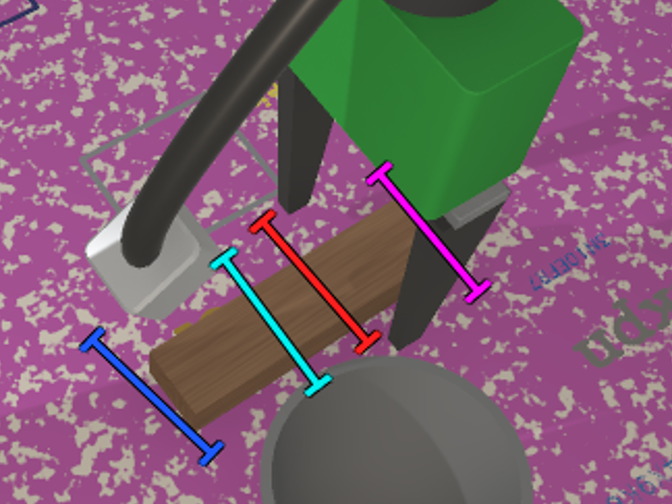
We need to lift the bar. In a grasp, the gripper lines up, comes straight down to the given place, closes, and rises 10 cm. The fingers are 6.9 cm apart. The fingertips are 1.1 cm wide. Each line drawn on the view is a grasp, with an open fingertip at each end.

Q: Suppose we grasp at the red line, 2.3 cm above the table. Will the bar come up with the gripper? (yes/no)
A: no
